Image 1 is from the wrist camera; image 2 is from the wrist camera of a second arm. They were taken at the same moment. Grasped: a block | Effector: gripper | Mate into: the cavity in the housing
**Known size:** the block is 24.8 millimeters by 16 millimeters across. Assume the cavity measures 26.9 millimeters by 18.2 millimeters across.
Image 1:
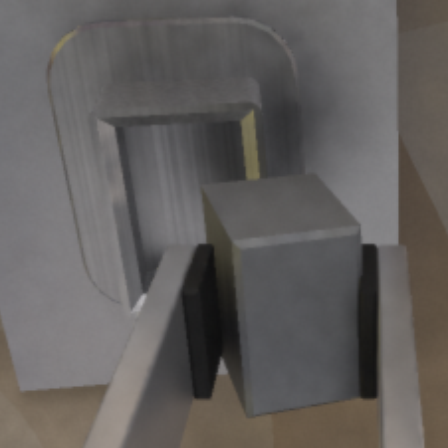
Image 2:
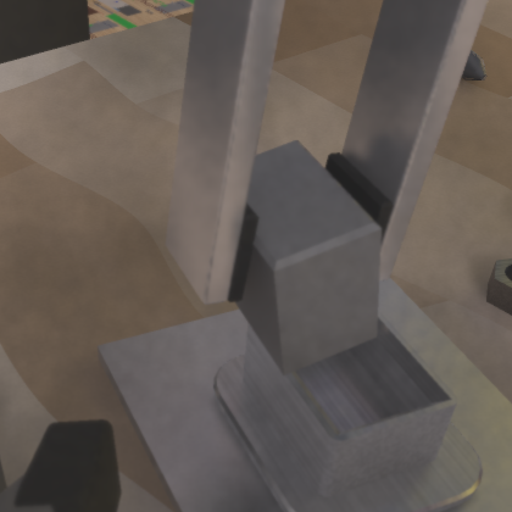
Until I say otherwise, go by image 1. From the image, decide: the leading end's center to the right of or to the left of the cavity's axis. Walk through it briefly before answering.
Leading end at (263, 259), cavity at (189, 215)
Gap along the axis ≈ 11.6 mm
Pushed straight in, it lands at (261, 229)
Its miss has a component of 71.8 px to the right
Scale that way ≈ 6.61 px/mm
Offset = 71.8 / 6.61 = 10.9 mm
Answer: Right

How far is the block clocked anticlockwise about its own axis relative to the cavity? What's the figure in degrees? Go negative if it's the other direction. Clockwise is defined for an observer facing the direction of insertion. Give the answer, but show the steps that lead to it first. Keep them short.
Across its leading end, its midline runs from (214, 266) to (311, 253)
Matched to the cavity, that would run from (214, 267) to (311, 252)
So it's rolled about 1° clockwise
Answer: -1

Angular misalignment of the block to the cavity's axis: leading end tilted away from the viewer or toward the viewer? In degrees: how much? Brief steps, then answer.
Leading end at (263, 259)
20 mm back along its center line: (298, 318)
If it were straight, that would be at (268, 324)
The difference has a component of 5.0 px toward the viewer
At about 6.95 px/mm, that's 5.0 / 6.95 = 0.7 mm
Its rear end leans asin(0.7 / 20) = 2° that way, so its leading end points away from the viewer
Answer: 2° away

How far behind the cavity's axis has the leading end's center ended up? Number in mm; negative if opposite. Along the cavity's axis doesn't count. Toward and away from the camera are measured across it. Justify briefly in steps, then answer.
Image 1: leading end at (263, 259), cavity at (189, 215)
Image 2: leading end at (294, 310), cavity at (348, 358)
Let g be the gap along the axis, d the offset away from image 1's camera, and s the offset to the right in image 1
s ≈ 10.9 mm
In image 1 it looks 4.9 mm out along the axis: 0.37 g + 0.93 d - 0.09 s = 4.9
In image 2 it looks 5.9 mm out along the axis: 0.75 g + 0.55 d - 0.35 s = 5.9
Solving: g = 11.7 mm, d = 1.7 mm
Answer: 1.7
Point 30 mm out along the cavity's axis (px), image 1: (181, 304)
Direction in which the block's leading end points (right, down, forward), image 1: [-0.34, -0.49, 0.80]
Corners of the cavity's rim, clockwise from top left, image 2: (267, 324), (353, 301), (435, 394), (342, 424)
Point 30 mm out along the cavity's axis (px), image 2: (381, 208)
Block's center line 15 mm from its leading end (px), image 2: (289, 239)
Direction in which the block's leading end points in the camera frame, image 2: [0.15, 0.60, 0.79]
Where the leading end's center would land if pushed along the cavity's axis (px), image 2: (287, 362)
